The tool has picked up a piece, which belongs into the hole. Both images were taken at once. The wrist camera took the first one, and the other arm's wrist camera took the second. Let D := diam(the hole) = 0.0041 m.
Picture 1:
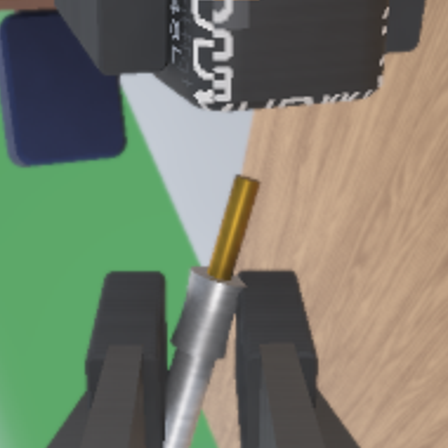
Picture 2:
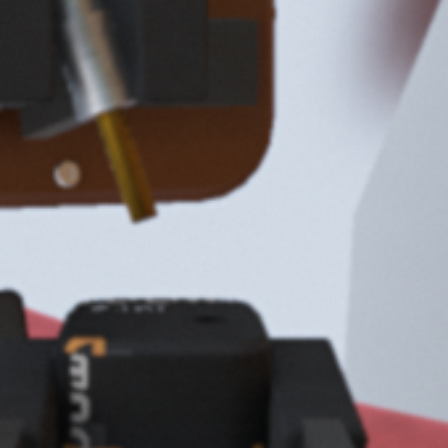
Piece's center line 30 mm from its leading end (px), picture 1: (187, 382)
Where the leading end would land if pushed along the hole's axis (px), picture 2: (145, 313)
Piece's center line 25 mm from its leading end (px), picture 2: (78, 19)
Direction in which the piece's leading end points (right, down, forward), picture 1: [0.27, -0.91, -0.31]
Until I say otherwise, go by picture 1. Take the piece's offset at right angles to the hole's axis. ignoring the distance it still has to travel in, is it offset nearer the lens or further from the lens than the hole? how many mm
nearer the lens, 6.4 mm
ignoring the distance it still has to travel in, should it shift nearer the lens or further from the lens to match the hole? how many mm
further from the lens, 6.4 mm
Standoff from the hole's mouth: 11.8 mm
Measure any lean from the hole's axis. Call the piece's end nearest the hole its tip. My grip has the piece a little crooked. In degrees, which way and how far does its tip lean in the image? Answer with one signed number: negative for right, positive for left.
-16°
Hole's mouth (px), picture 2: (210, 319)
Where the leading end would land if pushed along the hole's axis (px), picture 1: (249, 89)
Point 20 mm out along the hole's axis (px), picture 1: (291, 221)
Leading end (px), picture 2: (145, 220)
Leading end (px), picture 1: (248, 178)
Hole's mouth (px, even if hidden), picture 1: (297, 78)
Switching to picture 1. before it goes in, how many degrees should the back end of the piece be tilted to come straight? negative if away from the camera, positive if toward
-11°
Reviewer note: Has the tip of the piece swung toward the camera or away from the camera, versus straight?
The tip has swung 11° away from the camera.
